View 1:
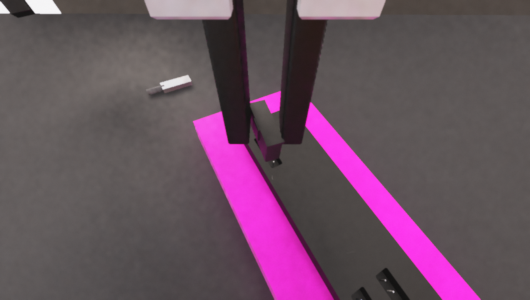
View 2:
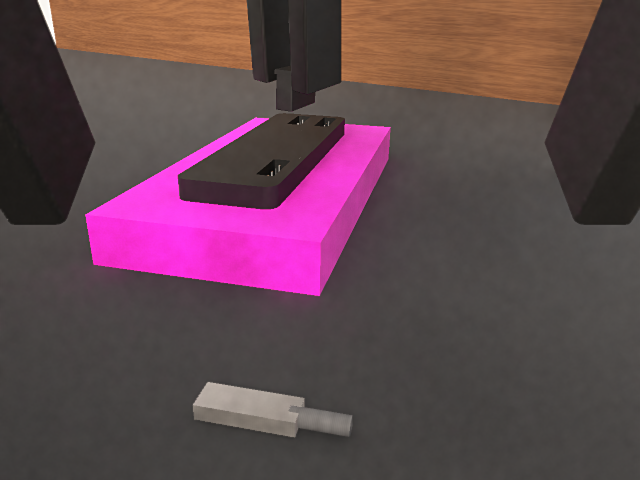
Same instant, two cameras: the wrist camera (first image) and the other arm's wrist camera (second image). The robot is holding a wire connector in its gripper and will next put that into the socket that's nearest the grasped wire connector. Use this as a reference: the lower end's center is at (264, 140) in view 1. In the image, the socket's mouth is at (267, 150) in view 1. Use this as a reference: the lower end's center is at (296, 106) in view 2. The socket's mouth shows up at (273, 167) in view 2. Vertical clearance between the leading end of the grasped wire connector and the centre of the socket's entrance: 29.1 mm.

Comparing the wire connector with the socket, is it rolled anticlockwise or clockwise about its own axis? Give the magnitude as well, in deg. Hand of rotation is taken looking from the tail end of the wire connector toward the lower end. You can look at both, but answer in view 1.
Clockwise, 9°
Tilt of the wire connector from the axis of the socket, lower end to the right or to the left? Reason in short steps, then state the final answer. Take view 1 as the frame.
Lower end at (264, 140)
10 mm back along its center line: (265, 130)
If it were straight, that would be at (265, 130)
The difference has a component of 0.6 px to the left
At about 1.86 px/mm, that's 0.6 / 1.86 = 0.3 mm
Its tail end leans asin(0.3 / 10) = 2° that way, so its lower end points to the right
Answer: Right
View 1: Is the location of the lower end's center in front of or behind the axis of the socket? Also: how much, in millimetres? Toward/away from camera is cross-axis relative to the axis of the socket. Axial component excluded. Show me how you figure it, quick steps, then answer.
View 1: lower end at (264, 140), socket at (267, 150)
View 2: lower end at (296, 106), socket at (273, 167)
Let g be the gap along the axis, d the offset away from view 1's camera, and s the offset to the right in view 1
s ≈ -3.2 mm
In view 1 it looks 5.5 mm out along the axis: 0.52 g + 0.85 d + 0.02 s = 5.5
In view 2 it looks 29.0 mm out along the axis: 0.96 g - 0.16 d + 0.23 s = 29.0
Solving: g = 29.1 mm, d = -11.3 mm
Answer: In front, 11.3 mm
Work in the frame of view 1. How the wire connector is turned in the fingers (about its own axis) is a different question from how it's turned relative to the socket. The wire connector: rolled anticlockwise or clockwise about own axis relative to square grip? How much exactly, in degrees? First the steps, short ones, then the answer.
Across its lower end, its midline runs from (257, 142) to (271, 138)
Square in the fingers, that would run from (257, 140) to (271, 140)
So it's rolled about 20° anticlockwise
Answer: Anticlockwise, 20°
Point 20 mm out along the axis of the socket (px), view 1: (270, 135)
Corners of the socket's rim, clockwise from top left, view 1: (253, 139), (264, 134), (282, 163), (271, 168)
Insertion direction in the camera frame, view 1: [-0.08, 0.52, 0.85]
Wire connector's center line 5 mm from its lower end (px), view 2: (296, 95)
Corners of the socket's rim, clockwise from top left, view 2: (255, 174), (273, 159), (290, 160), (274, 176)
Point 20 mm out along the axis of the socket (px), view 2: (273, 126)
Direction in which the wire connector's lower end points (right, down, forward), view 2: [-0.06, 0.91, 0.41]
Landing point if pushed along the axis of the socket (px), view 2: (295, 164)
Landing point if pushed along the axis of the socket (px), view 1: (261, 163)
